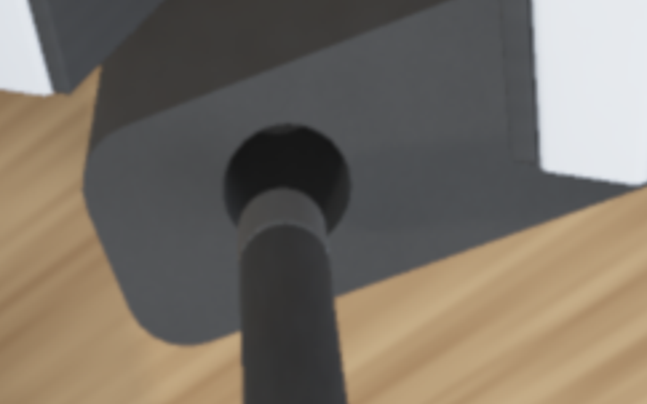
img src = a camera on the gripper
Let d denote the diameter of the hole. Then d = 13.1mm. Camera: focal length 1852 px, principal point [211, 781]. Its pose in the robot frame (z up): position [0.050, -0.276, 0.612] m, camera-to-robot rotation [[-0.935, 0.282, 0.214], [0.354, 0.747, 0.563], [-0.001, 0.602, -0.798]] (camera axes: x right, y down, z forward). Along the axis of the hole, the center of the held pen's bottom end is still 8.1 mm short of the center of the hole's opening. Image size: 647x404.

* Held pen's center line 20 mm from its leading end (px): [287, 308]
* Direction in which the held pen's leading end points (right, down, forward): [0.00, -0.60, 0.80]

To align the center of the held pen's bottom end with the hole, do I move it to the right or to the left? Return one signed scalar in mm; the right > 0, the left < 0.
+0.9

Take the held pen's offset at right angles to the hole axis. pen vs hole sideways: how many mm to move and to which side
0.9 mm, right
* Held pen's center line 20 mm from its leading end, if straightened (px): [287, 309]

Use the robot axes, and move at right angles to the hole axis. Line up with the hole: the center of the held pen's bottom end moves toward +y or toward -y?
-y

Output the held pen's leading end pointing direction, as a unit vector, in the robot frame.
[0.00, 0.00, -1.00]

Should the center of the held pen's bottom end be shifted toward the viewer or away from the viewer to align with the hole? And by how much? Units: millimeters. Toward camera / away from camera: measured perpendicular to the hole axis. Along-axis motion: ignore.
1.0 mm toward
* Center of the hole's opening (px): [286, 188]
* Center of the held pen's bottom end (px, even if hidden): [281, 228]
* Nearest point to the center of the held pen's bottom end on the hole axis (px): [289, 217]
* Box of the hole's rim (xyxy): [222, 123, 351, 250]

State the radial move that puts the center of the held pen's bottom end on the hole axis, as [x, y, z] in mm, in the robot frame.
[-1.1, -0.8, 0.0]
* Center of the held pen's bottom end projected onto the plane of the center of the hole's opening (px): [278, 199]

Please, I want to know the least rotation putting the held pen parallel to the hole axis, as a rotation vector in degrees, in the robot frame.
[0, 0, 0]

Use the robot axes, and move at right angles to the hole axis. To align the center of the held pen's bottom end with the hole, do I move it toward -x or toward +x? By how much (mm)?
1.1 mm -x
